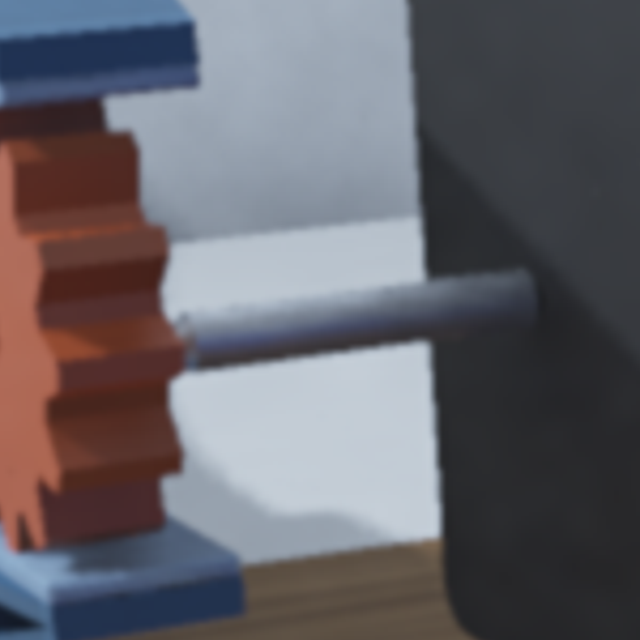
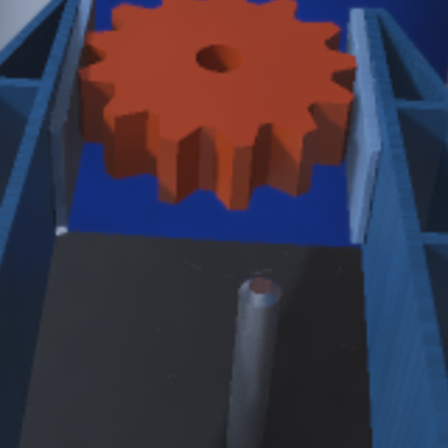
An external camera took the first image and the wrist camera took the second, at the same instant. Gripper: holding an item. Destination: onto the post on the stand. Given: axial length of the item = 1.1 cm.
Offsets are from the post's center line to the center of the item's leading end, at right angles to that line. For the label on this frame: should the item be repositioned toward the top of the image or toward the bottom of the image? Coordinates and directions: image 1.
Bottom

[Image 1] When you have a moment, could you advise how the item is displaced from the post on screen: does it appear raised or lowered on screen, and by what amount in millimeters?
Raised, 4 mm

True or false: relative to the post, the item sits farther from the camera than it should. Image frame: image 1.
False

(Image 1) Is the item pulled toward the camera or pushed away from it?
pulled
